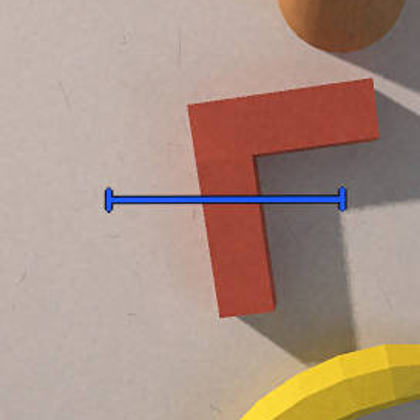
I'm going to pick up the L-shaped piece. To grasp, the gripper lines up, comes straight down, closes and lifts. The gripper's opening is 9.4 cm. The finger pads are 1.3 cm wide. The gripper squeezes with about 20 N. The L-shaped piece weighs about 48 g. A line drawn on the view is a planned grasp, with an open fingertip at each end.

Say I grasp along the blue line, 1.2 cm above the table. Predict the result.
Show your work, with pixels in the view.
Open fingertips: (108, 199) and (342, 199)
Way in: clear.
The fingers overlap it by 0.6 cm from their tips.
Width at the pads: 2.2 cm
Once gripped, the pads press on it about 5° from head-on.
Weight: about 48 g
Center of mass: (262, 176), 1.5 cm horizontally from the middle of where it's gripped
The pads can hold that.
Answer: It's held firmly, and lifts cleanly.
